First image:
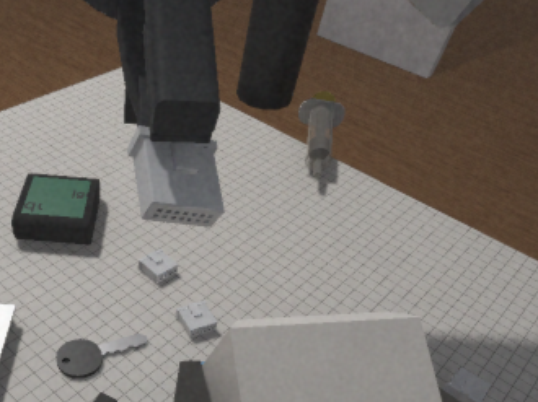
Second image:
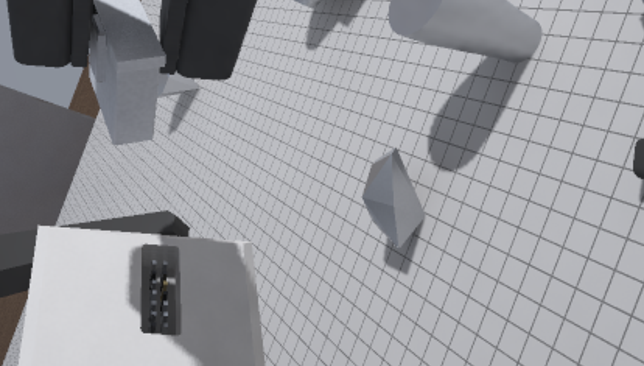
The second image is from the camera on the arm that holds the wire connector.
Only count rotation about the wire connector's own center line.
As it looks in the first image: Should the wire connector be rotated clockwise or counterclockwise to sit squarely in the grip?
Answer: Counterclockwise

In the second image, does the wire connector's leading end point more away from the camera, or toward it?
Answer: Away

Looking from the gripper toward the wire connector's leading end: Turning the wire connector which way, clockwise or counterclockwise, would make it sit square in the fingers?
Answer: Clockwise

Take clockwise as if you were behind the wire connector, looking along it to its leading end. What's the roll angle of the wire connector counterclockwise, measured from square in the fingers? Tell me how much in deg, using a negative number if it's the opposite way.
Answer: 17

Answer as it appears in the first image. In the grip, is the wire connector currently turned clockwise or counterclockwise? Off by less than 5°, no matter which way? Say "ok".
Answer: Clockwise
